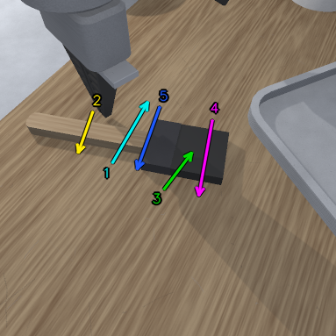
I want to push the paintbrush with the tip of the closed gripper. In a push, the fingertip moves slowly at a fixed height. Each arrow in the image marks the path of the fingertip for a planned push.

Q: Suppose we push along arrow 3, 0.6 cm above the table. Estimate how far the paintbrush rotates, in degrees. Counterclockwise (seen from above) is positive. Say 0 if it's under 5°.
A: 17
